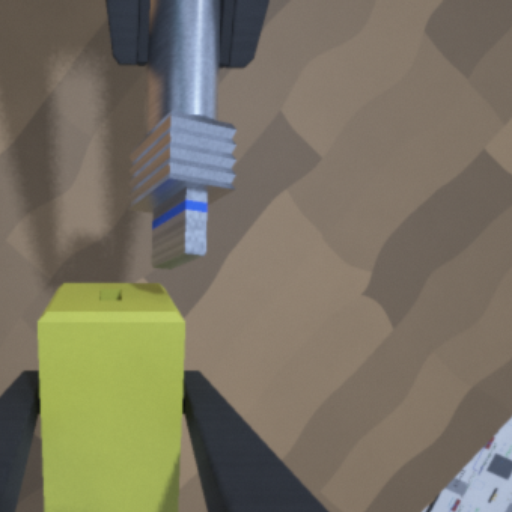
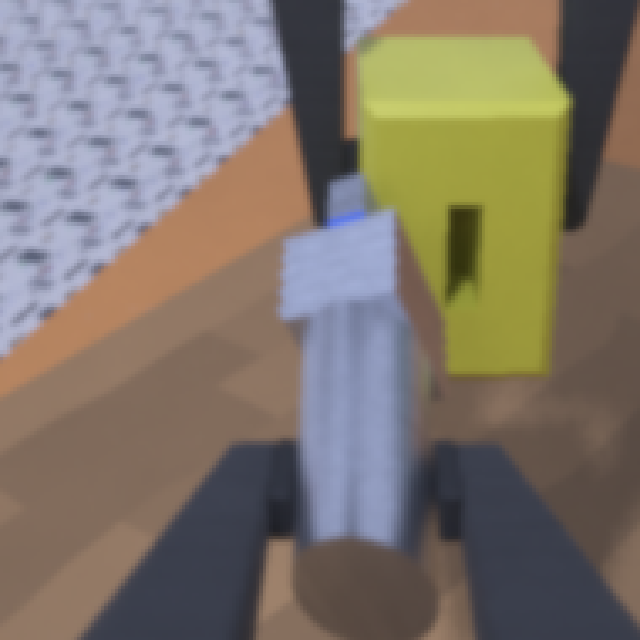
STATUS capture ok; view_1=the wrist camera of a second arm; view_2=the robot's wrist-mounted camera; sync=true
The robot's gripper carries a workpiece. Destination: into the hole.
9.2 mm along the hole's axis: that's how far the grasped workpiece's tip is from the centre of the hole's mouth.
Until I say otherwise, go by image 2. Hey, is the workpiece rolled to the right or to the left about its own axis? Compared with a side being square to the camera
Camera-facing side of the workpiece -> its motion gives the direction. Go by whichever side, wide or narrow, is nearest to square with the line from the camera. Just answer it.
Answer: left
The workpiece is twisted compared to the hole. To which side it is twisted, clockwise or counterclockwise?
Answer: Counterclockwise
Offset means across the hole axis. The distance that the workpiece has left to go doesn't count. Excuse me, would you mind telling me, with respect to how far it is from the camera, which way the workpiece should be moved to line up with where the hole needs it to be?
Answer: Farther from the camera
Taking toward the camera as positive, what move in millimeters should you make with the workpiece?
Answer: -12.3 mm
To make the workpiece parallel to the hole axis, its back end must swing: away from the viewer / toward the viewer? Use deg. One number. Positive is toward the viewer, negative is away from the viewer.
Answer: 18
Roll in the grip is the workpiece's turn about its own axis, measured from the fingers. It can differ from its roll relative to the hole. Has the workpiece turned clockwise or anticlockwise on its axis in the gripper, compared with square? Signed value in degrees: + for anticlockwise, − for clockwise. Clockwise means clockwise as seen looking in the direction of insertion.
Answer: 20
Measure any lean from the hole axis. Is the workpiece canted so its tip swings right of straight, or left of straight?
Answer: Right
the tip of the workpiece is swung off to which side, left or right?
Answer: right
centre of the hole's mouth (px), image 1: (110, 294)
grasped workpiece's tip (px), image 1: (177, 261)
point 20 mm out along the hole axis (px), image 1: (110, 212)
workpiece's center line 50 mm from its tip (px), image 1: (181, 50)
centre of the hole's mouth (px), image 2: (463, 258)
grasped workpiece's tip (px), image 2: (367, 220)
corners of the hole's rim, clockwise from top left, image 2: (448, 205), (482, 205), (478, 309), (444, 309)
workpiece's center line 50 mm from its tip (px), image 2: (366, 484)
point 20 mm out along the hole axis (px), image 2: (476, 310)
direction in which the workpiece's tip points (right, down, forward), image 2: [0.00, -0.72, 0.69]
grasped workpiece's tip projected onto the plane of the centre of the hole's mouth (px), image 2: (366, 199)
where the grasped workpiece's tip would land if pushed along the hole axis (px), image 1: (175, 301)
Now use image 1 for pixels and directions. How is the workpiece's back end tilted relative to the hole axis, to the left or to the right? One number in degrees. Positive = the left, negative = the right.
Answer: 0
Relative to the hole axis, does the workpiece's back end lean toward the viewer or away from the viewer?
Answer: away
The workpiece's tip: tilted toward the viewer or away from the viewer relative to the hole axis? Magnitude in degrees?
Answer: toward, 19°
